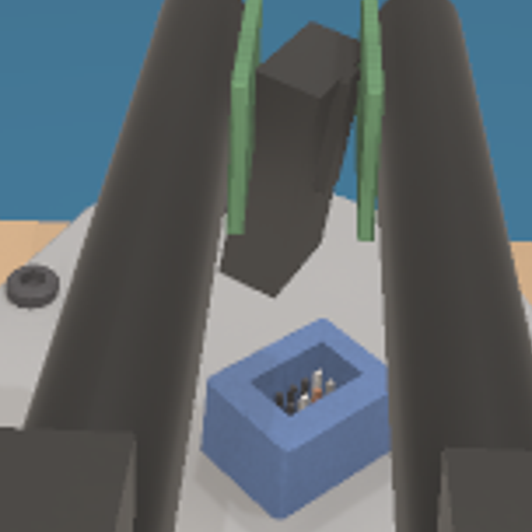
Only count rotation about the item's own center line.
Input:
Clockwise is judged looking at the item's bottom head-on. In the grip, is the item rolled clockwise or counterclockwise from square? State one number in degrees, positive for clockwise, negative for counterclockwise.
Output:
-25

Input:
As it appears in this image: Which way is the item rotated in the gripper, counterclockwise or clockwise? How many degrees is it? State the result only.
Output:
clockwise, 25°

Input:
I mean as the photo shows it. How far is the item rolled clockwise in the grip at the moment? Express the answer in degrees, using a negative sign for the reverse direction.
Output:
25

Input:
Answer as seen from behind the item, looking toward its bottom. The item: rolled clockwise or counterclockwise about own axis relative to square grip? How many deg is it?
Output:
clockwise, 25°
